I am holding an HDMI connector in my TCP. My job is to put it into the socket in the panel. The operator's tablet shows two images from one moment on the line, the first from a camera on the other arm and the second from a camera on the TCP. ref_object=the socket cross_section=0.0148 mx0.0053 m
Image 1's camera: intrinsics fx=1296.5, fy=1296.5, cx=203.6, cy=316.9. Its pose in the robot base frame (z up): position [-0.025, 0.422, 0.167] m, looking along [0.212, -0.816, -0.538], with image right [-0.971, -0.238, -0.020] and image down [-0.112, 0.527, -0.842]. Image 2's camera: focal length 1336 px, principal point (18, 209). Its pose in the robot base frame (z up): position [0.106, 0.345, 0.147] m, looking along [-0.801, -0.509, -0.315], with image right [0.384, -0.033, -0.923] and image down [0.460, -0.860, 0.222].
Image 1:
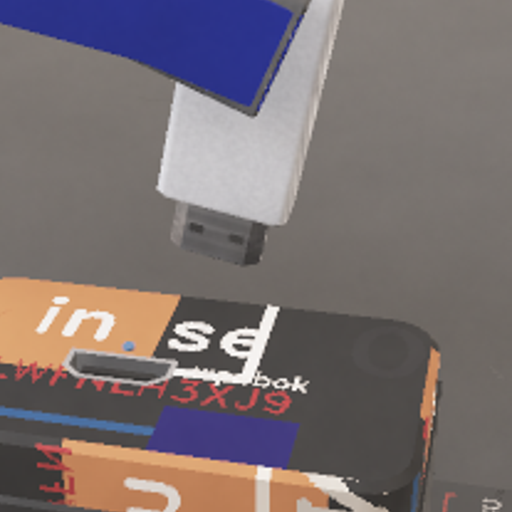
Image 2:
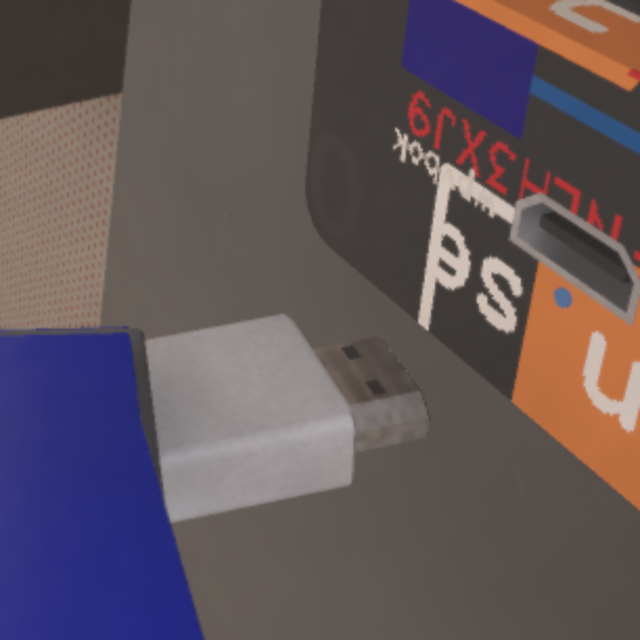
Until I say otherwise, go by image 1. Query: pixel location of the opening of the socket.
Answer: (118, 367)
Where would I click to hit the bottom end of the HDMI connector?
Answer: (214, 251)
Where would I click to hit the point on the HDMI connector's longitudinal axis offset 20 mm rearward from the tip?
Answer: (239, 132)
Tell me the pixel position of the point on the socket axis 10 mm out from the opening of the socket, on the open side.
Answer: (114, 309)
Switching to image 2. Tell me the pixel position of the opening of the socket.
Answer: (574, 249)
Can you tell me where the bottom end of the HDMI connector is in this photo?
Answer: (400, 378)
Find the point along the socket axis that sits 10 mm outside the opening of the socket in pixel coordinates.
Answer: (488, 274)
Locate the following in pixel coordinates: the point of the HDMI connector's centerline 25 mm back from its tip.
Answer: (173, 424)
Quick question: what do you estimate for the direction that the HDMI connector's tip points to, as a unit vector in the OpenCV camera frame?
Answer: [0.98, -0.17, 0.13]
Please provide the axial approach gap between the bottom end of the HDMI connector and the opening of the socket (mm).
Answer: 9.9 mm
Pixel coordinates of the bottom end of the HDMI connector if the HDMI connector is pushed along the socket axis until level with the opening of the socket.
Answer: (476, 354)
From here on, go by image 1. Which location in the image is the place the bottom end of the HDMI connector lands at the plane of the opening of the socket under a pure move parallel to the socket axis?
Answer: (215, 306)
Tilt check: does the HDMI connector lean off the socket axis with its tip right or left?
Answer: Left
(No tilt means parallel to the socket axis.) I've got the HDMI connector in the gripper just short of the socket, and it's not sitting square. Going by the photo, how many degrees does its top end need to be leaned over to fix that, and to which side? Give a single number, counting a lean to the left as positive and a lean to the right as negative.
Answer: 11°
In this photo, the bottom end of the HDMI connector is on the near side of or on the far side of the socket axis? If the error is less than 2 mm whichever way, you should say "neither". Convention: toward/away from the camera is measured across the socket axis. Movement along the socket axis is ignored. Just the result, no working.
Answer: Far side
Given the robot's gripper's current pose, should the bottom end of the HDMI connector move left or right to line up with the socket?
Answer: Left
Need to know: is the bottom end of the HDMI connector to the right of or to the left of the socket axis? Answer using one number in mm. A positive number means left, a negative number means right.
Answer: -15.1
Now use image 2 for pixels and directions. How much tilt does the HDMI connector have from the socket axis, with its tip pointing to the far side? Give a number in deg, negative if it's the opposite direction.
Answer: -10
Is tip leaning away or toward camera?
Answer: toward
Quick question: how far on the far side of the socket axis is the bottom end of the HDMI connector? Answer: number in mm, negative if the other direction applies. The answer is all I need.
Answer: 20.5
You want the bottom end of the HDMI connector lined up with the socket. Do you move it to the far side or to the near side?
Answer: Near side
